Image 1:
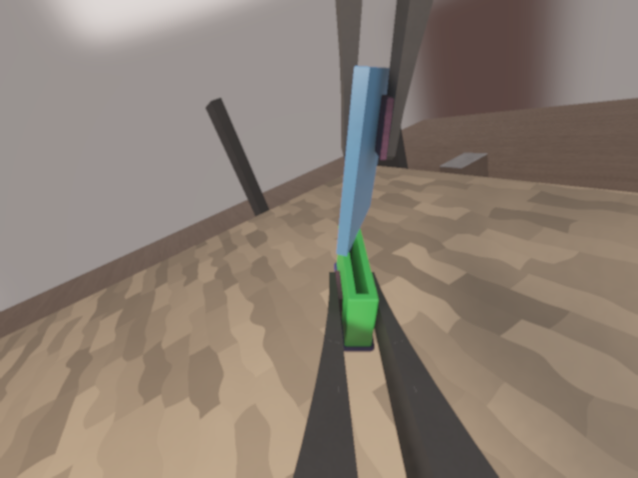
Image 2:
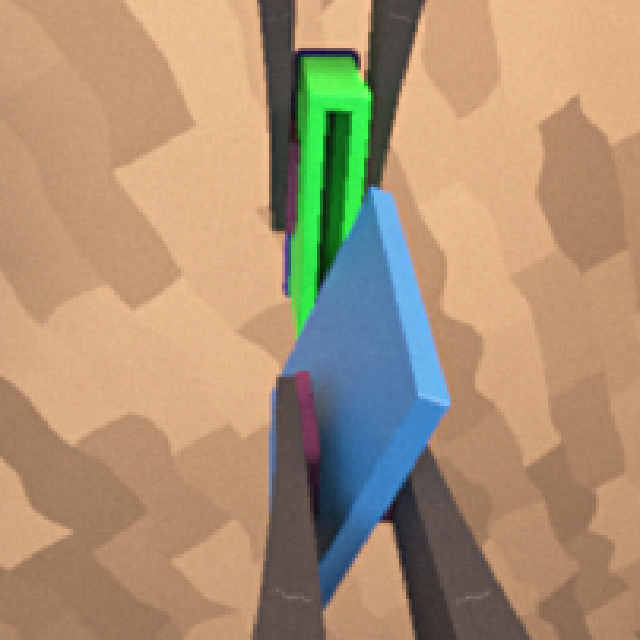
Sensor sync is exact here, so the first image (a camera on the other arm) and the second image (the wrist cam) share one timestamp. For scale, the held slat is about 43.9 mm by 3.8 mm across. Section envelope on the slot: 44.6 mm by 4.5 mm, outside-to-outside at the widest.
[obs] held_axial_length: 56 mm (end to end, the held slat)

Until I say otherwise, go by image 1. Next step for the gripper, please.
Swing the held slat's tail end 2.4° to the left, pivoting on its leading end. Roll it 19.7° anticlockwise, as seen from its tail end. Move the held slat 0.0006 m to the right and 0.0090 m nearer to the camera. Then guide it straight in.
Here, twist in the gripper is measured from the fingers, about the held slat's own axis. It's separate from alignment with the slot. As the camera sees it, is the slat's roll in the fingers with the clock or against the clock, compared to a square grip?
with the clock
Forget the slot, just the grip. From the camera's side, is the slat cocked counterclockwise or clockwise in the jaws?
clockwise
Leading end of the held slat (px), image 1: (355, 226)
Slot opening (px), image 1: (354, 254)
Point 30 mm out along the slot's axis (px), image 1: (361, 183)
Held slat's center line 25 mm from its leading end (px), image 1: (363, 167)
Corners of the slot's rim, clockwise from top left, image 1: (344, 226), (354, 226), (369, 294), (355, 294)
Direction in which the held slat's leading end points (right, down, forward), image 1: [-0.04, 0.85, 0.53]
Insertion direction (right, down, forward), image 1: [0.00, 0.84, 0.54]
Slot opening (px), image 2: (330, 234)
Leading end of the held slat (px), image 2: (327, 300)
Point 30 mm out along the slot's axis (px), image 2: (350, 323)
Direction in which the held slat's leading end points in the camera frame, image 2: [0.04, -0.48, 0.88]
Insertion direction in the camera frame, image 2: [0.00, -0.47, 0.88]
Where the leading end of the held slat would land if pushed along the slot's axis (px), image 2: (323, 279)
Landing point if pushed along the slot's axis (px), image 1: (354, 242)
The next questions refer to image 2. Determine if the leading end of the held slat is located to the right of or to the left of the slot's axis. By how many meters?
0.0028 m left
